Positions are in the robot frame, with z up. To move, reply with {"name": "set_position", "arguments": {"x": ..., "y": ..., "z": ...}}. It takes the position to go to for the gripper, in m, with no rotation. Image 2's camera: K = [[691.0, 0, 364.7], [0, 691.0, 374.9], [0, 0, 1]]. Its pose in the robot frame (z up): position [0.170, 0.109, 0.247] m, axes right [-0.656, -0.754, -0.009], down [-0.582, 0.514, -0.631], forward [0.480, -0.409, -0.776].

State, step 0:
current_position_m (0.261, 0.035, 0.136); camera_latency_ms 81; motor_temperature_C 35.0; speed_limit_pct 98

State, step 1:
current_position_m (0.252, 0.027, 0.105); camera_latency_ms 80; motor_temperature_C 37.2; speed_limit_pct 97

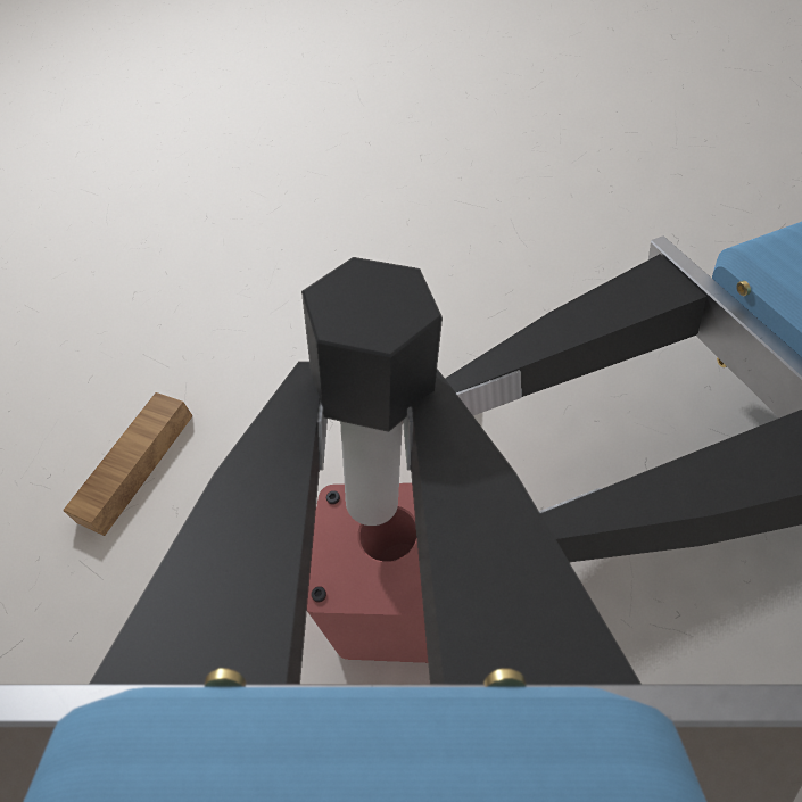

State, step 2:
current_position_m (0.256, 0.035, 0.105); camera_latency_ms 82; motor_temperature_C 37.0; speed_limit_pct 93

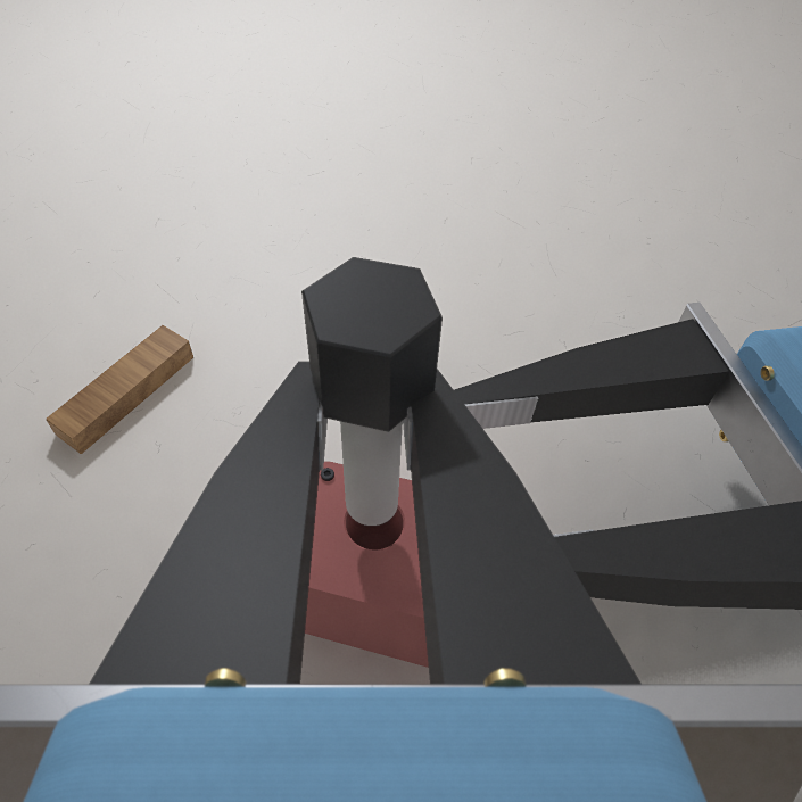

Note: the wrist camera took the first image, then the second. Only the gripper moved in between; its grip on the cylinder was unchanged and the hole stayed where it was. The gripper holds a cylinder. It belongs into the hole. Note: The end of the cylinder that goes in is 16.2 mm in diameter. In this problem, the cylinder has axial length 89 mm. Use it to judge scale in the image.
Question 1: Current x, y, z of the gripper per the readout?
(0.256, 0.035, 0.105)
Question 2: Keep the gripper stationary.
{"name": "set_position", "arguments": {"x": 0.256, "y": 0.035, "z": 0.105}}
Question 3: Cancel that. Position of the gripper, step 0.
(0.261, 0.035, 0.136)
